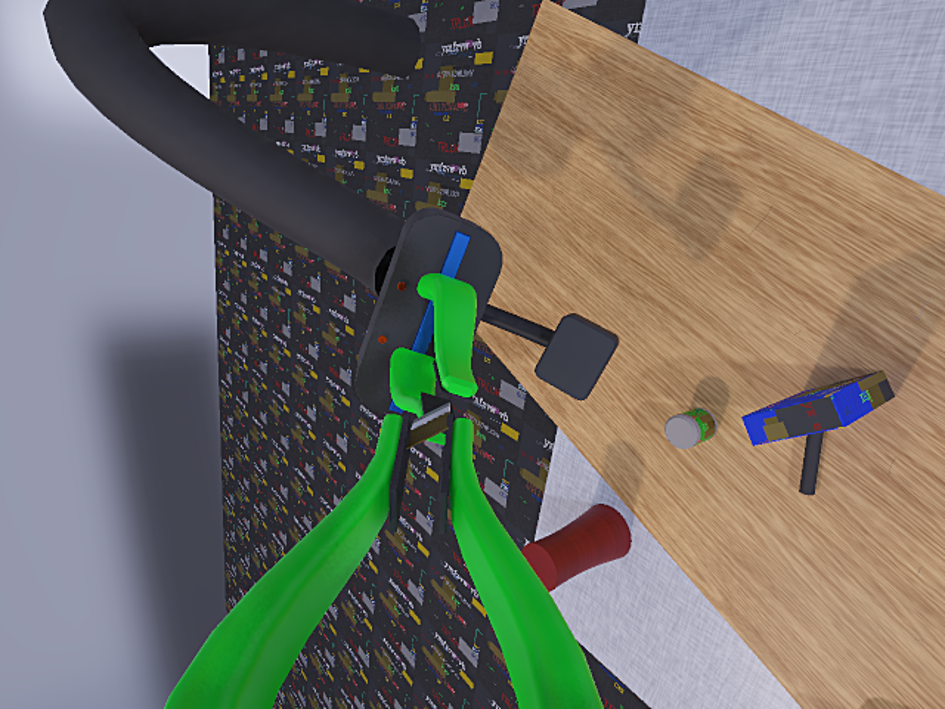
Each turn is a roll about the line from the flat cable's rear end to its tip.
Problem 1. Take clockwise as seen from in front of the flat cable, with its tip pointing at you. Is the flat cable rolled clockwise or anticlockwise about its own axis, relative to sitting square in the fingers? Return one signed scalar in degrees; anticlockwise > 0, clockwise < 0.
-31
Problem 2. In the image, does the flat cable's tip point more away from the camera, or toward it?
Away
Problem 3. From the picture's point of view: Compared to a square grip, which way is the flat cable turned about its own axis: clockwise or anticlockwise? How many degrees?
Anticlockwise, 31 degrees
